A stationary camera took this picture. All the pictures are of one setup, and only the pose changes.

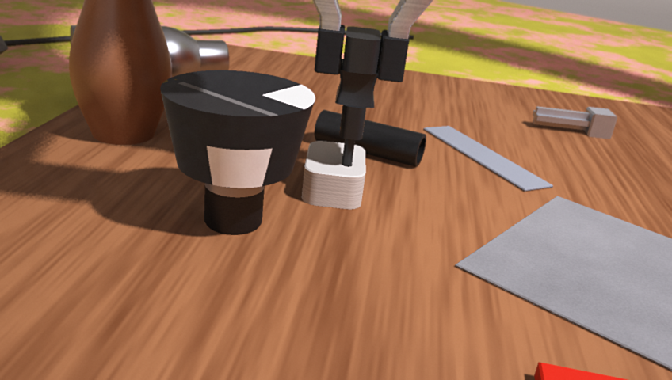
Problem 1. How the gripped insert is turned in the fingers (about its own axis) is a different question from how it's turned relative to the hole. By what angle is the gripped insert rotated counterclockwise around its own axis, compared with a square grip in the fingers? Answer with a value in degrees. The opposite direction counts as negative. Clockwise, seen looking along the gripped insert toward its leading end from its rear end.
0.0

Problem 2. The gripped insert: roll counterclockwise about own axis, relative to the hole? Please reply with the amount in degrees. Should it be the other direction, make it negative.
0.0

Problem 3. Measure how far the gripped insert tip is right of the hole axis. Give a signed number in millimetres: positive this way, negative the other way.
0.0

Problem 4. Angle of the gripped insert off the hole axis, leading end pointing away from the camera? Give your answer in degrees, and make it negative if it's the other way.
0.0

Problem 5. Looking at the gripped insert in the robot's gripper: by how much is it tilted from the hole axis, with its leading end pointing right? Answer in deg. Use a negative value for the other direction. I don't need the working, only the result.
0.0
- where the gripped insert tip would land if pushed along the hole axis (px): [347, 160]

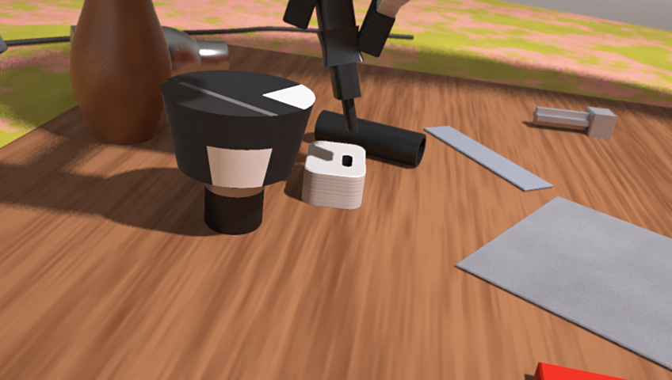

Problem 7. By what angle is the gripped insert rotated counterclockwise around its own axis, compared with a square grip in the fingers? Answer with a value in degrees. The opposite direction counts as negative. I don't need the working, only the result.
+2.7

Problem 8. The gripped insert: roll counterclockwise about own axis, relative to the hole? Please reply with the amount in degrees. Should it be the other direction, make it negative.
+8.7

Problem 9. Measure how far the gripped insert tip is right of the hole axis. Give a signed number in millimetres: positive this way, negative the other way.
+0.4

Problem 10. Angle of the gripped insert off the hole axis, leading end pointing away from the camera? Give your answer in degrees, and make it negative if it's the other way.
-11.2

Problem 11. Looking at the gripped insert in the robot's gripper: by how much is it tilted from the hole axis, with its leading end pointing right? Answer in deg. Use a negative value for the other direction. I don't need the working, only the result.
+15.6
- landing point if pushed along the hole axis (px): [347, 162]

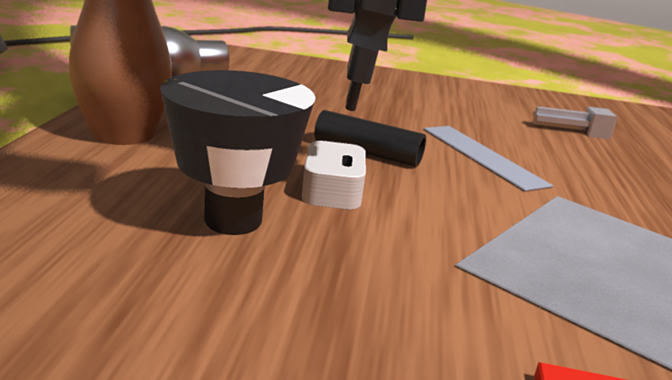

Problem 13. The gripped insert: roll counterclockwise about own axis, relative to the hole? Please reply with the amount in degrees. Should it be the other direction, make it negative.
+1.0

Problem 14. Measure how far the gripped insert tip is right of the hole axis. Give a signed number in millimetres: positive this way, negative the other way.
-1.5

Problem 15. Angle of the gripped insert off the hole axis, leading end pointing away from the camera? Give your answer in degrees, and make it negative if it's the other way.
+2.2

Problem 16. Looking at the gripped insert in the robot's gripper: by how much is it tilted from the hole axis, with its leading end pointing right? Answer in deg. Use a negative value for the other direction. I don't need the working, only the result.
-6.8
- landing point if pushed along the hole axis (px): [343, 161]
